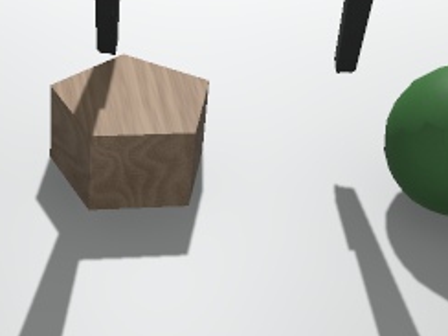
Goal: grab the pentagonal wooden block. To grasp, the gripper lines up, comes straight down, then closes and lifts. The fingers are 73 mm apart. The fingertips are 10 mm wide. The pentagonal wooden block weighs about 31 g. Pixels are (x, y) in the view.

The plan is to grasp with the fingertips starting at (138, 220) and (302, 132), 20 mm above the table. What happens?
The fingers miss it, and close on air.
